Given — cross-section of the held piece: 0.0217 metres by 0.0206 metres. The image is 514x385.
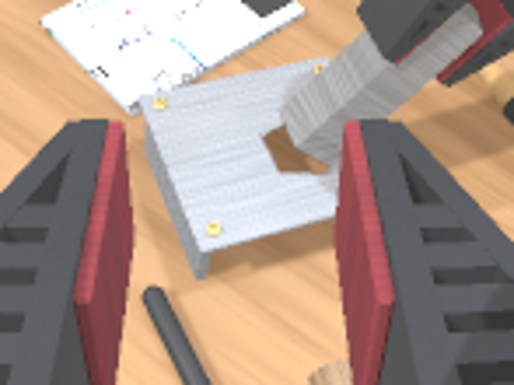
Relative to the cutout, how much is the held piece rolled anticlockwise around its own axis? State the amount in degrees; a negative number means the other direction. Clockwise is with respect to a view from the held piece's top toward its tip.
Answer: -1
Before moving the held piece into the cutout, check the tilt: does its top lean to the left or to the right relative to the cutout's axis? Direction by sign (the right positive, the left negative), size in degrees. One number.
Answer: 28
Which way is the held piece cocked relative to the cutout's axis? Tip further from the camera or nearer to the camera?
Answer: nearer
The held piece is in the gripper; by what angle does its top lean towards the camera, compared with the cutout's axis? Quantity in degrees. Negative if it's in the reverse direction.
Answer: -21
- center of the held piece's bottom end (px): (305, 136)
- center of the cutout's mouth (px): (300, 145)
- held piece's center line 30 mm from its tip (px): (379, 70)
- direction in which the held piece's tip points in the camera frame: [-0.64, 0.61, 0.48]
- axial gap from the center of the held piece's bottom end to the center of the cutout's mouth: 5.9 mm
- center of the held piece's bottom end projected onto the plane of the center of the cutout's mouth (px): (302, 148)
